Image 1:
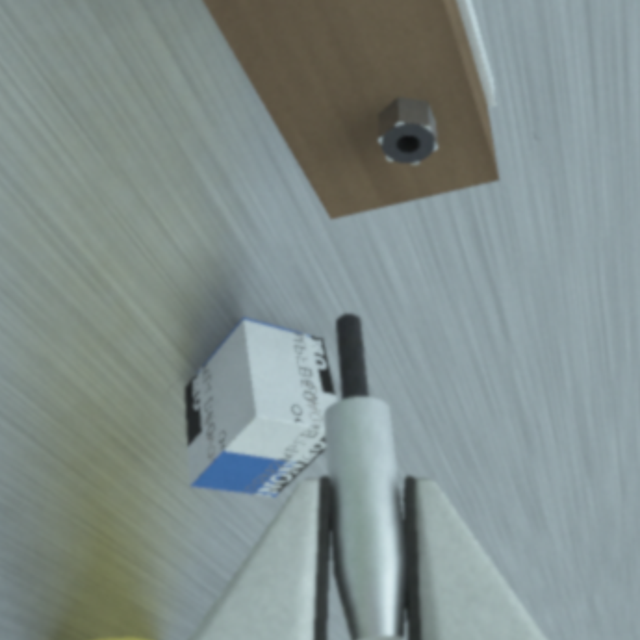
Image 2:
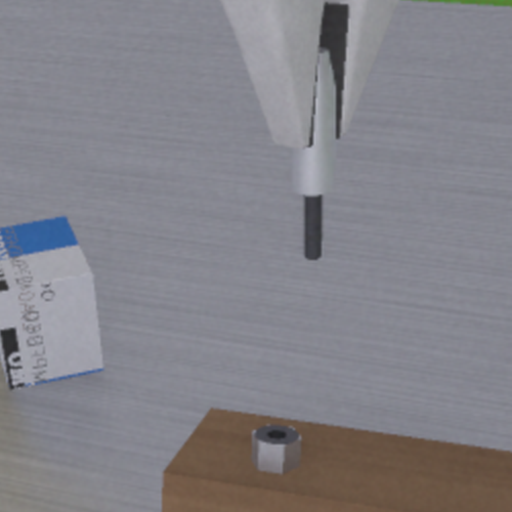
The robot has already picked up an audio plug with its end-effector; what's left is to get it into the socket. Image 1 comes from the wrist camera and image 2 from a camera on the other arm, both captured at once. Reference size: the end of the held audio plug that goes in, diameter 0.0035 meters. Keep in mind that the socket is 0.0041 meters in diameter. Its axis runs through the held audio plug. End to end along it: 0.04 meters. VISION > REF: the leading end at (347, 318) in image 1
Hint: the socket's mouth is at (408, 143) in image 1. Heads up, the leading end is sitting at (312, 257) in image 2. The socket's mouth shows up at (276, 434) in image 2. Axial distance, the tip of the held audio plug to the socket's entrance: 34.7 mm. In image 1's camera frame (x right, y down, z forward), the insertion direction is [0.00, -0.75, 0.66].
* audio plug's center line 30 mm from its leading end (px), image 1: (368, 546)
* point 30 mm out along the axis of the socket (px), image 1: (415, 290)
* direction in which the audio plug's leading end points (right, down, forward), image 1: [-0.09, -0.75, 0.65]
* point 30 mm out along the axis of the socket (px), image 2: (284, 293)
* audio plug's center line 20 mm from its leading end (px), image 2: (313, 157)
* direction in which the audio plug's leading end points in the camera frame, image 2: [0.06, 0.87, 0.48]
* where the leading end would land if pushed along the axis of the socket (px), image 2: (302, 419)
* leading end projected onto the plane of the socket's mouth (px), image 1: (351, 143)

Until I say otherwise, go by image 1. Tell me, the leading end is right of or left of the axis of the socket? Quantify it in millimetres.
left, 9.5 mm

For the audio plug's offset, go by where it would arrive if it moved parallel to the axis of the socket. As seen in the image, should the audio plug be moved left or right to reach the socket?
Right

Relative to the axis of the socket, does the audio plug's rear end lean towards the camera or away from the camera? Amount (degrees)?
away, 1°
